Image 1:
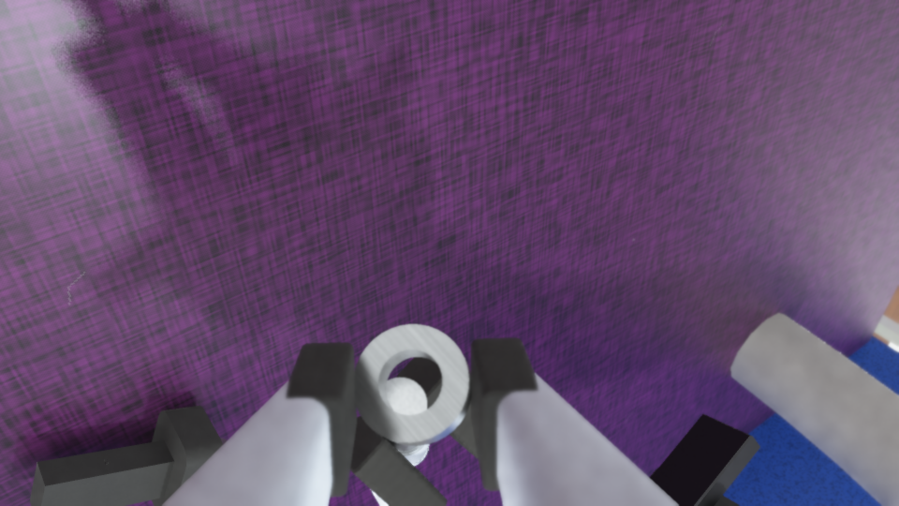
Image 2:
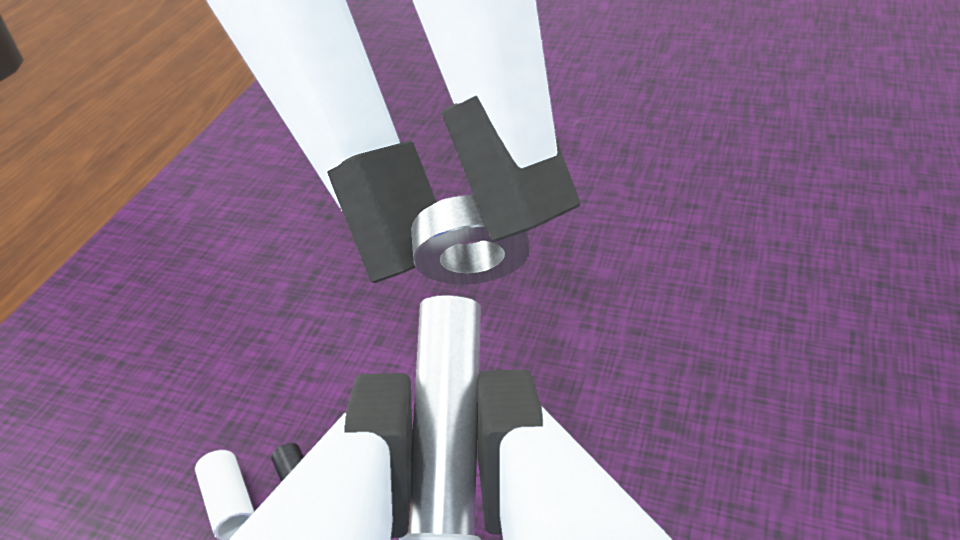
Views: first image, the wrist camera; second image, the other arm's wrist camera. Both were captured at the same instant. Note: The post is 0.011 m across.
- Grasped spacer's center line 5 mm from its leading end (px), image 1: [411, 383]
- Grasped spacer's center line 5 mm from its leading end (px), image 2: [469, 234]
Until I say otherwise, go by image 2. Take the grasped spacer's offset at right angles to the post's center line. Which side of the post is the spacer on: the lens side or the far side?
the lens side
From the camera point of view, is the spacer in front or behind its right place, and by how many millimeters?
In front, 1.2 mm
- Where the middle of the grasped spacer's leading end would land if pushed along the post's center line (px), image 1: [416, 395]
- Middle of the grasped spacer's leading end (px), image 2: [472, 257]
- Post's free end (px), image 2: [450, 306]
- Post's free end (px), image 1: [399, 404]
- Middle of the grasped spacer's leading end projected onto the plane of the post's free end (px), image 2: [470, 304]
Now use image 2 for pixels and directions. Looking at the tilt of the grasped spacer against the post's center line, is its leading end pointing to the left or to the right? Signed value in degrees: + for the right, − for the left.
7
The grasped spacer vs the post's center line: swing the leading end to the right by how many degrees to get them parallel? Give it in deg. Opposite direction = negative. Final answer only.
-7
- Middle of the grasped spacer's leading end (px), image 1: [416, 387]
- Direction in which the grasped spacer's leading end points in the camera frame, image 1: [0.14, 0.33, 0.93]
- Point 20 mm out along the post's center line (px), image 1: [397, 387]
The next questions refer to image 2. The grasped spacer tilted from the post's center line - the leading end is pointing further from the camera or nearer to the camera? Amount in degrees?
Nearer, 7°
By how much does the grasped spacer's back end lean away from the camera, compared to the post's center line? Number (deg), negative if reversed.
7
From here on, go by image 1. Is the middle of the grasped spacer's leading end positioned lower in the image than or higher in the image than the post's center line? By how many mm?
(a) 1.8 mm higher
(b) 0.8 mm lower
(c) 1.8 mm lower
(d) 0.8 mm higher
a
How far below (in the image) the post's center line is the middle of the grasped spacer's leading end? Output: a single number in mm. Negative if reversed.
-1.8
